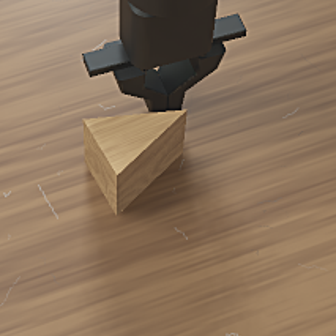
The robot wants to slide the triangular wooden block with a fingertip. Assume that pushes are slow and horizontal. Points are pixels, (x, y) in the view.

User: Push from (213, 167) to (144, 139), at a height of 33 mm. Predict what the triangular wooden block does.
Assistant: It slides, and turns counterclockwise by about 35° (seen from above).

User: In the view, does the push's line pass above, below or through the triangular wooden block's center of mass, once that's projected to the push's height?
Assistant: Above it

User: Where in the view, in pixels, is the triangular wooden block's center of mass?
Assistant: (128, 156)

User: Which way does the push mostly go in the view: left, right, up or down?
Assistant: left
